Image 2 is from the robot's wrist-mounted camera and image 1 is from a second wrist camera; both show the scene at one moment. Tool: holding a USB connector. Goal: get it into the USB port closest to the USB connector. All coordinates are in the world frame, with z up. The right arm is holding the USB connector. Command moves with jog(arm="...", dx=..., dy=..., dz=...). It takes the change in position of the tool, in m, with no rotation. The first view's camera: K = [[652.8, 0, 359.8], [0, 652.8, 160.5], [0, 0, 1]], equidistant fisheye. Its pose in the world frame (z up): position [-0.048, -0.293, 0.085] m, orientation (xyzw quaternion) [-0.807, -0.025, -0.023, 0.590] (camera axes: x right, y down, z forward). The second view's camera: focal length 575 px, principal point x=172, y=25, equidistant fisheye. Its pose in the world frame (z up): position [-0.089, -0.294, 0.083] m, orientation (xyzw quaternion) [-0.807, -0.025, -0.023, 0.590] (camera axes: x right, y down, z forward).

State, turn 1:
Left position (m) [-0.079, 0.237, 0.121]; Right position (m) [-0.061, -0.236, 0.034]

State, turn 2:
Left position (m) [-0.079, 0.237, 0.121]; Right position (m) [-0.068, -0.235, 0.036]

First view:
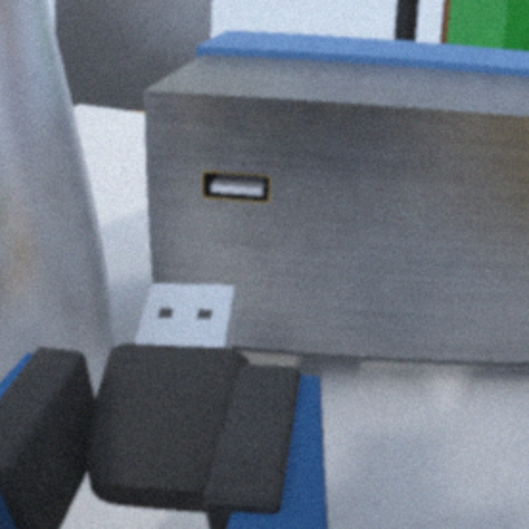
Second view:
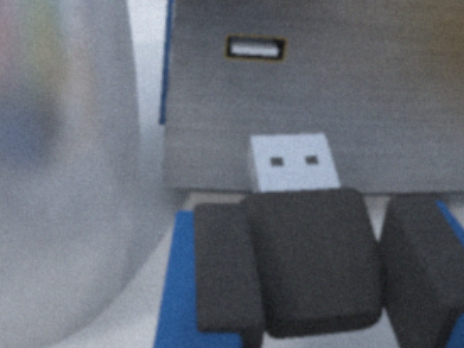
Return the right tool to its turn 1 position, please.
jog(arm="right", dx=0.007, dy=-0.001, dz=-0.002)

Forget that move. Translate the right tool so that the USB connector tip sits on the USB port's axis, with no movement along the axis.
jog(arm="right", dx=-0.001, dy=0.000, dz=0.003)
